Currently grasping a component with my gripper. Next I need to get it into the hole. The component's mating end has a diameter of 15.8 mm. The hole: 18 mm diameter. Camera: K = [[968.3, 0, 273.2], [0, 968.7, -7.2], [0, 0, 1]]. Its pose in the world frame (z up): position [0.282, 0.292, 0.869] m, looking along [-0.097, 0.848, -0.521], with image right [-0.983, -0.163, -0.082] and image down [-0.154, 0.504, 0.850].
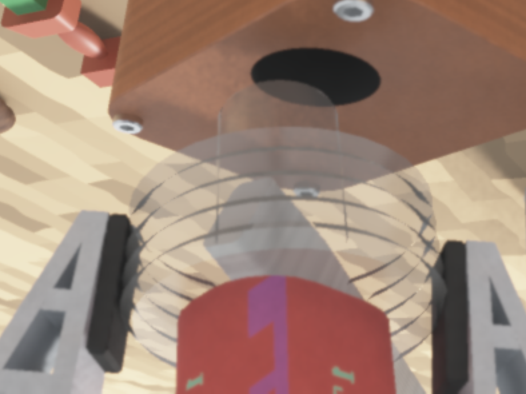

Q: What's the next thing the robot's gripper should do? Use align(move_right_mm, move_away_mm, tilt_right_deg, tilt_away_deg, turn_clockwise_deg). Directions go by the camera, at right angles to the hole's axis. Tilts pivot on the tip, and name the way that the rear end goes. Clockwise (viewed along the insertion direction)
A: align(4.7, 2.4, -6, 13, 0)
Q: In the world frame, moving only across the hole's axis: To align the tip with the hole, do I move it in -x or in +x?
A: -x
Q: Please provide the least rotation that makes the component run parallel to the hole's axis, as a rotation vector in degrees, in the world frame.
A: [-13, 4, 0]
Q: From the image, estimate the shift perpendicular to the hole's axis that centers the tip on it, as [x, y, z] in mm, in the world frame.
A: [-5.0, 1.6, 0.0]
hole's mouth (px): x=315, y=78
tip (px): x=277, y=116
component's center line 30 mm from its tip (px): x=285, y=335
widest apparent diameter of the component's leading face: 113 px
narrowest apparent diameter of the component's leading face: 68 px
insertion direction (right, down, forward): [0.08, -0.85, 0.52]
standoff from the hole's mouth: 7 mm
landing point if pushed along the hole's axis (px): x=281, y=68
